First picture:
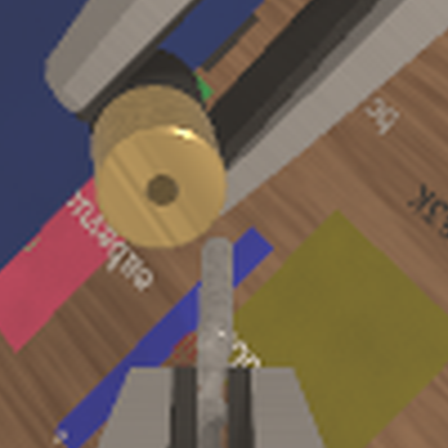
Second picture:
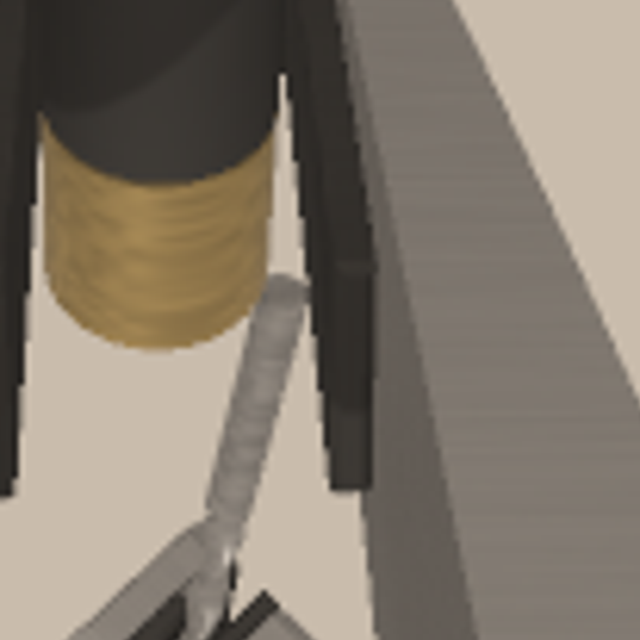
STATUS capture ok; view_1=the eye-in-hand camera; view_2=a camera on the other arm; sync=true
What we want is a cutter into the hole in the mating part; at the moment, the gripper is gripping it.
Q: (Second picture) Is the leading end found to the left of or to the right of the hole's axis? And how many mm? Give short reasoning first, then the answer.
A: Leading end at [284, 291], hole at [155, 262]
Gap along the axis ≈ 3.0 mm
Pushed straight in, it lands at [286, 260]
Its miss has a component of 130.8 px to the right
Scale that way ≈ 15.02 px/mm
Offset = 130.8 / 15.02 = 8.7 mm
=> right, 8.7 mm
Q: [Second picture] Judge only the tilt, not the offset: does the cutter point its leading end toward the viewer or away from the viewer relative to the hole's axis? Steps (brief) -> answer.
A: Leading end at [284, 291]
30 mm back along its center line: [217, 546]
If it were straight, that would be at [264, 567]
The difference has a component of 16.1 px away from the viewer
At about 12.05 px/mm, that's 16.1 / 12.05 = 1.3 mm
Its back end leans asin(1.3 / 30) = 2° that way, so its leading end points toward the viewer
=> toward
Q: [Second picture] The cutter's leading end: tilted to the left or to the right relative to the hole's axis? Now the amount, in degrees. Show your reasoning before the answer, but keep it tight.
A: Leading end at [284, 291]
30 mm back along its center line: [217, 546]
If it were straight, that would be at [264, 567]
The difference has a component of 48.2 px to the left
At about 13.36 px/mm, that's 48.2 / 13.36 = 3.6 mm
Its back end leans asin(3.6 / 30) = 7° that way, so its leading end points to the right
=> right, 7°
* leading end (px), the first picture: [218, 249]
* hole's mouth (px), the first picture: [162, 190]
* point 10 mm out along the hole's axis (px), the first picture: [169, 226]
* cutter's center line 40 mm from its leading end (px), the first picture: [212, 423]
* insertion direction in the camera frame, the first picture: [-0.11, -0.35, 0.93]
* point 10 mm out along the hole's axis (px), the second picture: [153, 363]
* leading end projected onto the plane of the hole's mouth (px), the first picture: [215, 239]
